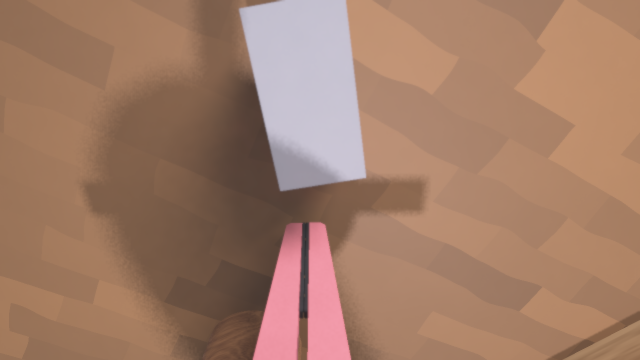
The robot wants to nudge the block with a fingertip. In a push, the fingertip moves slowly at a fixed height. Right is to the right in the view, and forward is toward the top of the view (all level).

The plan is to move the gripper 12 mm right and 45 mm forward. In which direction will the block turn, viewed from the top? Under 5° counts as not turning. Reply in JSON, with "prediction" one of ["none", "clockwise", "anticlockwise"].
{"prediction": "anticlockwise"}

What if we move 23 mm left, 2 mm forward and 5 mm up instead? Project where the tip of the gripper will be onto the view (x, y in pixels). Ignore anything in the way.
[248, 228]

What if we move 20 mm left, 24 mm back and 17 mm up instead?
[255, 301]

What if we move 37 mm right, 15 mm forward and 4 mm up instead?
[400, 196]
